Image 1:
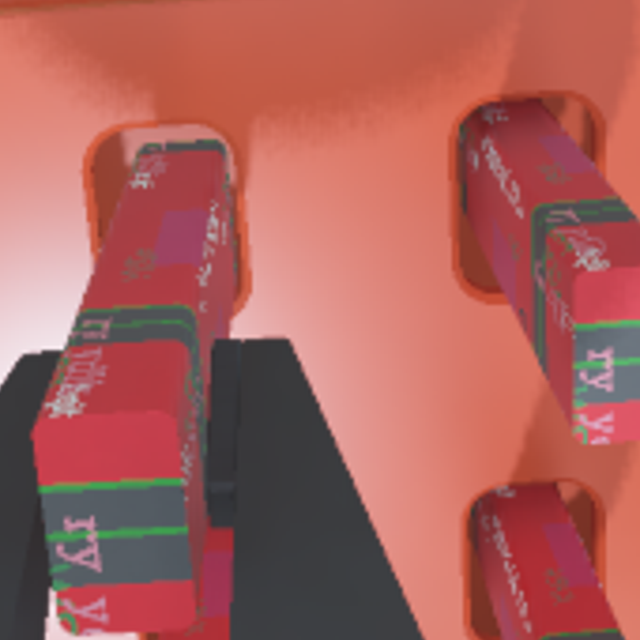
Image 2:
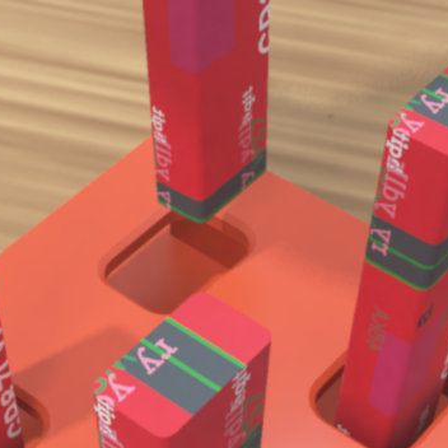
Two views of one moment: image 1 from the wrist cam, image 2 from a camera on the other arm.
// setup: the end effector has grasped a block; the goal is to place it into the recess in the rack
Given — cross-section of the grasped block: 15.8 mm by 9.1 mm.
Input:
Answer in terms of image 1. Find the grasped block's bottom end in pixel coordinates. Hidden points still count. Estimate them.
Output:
(187, 216)

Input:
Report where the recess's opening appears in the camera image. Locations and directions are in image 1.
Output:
(168, 228)

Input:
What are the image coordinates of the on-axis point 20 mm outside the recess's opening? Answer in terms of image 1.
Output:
(163, 287)

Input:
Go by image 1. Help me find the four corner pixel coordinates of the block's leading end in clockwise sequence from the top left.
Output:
(135, 144), (225, 138), (238, 287), (150, 292)

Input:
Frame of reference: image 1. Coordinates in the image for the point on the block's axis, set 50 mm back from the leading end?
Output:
(142, 411)

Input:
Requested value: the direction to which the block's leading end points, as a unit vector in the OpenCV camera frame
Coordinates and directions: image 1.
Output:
[0.00, -0.38, 0.93]

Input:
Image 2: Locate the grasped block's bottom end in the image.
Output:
(212, 184)

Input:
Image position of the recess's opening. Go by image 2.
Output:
(177, 254)

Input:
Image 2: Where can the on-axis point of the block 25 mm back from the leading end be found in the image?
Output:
(208, 30)

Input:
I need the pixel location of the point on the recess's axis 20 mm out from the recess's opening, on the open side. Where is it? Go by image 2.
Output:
(177, 151)

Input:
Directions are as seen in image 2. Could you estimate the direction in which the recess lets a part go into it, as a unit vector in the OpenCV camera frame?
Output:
[0.02, 0.58, 0.82]

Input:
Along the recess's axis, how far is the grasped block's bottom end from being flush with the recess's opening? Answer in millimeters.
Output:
12.2 mm

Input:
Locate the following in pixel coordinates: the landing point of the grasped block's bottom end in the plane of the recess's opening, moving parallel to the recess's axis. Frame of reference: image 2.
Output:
(210, 245)

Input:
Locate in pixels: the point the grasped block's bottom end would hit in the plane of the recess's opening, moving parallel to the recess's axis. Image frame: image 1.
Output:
(188, 184)

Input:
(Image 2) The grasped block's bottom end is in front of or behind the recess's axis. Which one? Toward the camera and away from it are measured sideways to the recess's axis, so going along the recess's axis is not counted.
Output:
behind

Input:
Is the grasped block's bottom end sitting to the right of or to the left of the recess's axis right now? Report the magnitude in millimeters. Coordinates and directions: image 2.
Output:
right, 5.1 mm

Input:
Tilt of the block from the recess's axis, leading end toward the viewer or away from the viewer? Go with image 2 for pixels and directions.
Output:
toward

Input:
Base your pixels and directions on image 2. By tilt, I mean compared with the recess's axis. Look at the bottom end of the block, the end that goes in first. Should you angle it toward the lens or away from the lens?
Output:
away

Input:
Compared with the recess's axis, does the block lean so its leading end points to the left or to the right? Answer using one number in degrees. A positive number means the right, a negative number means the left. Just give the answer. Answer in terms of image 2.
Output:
2.4

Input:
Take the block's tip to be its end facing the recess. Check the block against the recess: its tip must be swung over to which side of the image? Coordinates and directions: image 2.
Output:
Left

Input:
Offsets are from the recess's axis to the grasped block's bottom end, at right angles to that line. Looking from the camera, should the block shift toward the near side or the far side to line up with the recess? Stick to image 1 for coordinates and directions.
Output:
Far side

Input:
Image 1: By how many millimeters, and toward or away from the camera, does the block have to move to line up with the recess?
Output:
5.1 mm away from the camera.
